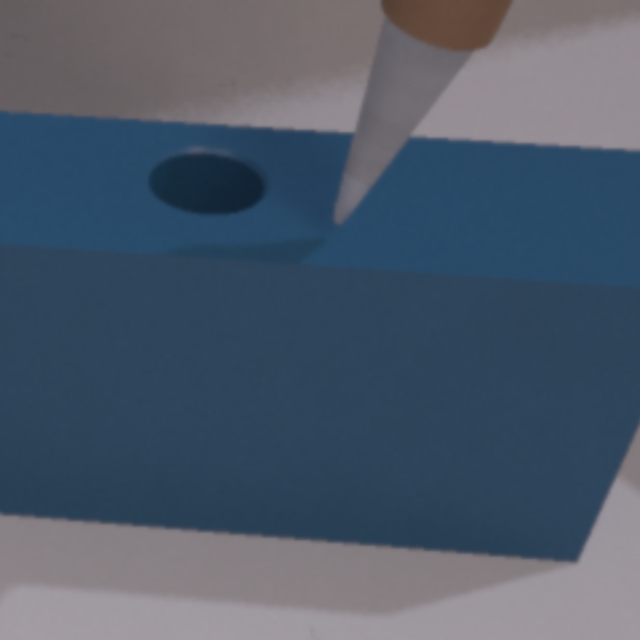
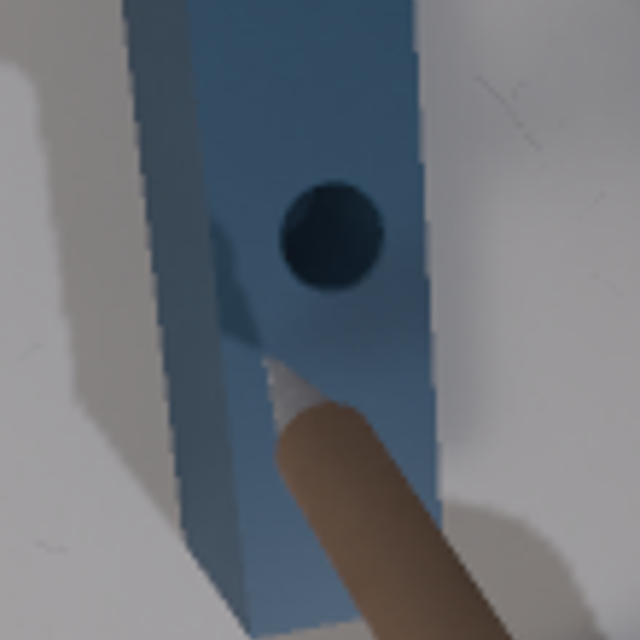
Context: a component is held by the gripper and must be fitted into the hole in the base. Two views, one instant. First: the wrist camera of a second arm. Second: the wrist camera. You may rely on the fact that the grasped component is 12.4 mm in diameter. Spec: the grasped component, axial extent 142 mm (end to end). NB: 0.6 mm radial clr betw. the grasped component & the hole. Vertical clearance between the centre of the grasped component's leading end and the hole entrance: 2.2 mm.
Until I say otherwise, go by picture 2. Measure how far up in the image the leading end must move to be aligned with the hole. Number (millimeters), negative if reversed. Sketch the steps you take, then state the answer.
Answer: Leading end at (270, 360), hole at (333, 237)
Gap along the axis ≈ 2.2 mm
Pushed straight in, it lands at (265, 355)
Its miss has a component of 110.4 px down in the image
Scale that way ≈ 7.63 px/mm
Offset = 110.4 / 7.63 = 14.5 mm
Final answer: 14.5
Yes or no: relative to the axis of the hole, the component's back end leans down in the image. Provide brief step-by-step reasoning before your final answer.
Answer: Leading end at (270, 360)
50 mm back along its center line: (394, 560)
If it were straight, that would be at (396, 485)
The difference has a component of 77.5 px down in the image
At about 8.5 px/mm, that's 77.5 / 8.5 = 9.1 mm
Its back end leans asin(9.1 / 50) = 10° that way, so its leading end points up in the image
Final answer: Yes
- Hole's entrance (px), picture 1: (206, 180)
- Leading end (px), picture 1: (338, 220)
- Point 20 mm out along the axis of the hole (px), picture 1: (242, 10)
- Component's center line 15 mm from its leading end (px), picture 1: (398, 96)
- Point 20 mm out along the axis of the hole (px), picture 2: (383, 274)
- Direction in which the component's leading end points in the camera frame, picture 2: [-0.39, -0.57, 0.73]
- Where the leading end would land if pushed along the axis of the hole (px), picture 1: (333, 238)
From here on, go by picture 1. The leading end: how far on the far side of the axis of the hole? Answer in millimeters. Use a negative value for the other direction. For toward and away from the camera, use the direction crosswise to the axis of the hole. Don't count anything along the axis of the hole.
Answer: -8.1
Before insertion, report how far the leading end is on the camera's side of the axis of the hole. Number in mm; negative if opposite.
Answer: 8.1
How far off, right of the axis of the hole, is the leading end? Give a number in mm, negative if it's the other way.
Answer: 15.7
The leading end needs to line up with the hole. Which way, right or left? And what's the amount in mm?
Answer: Left, 15.7 mm
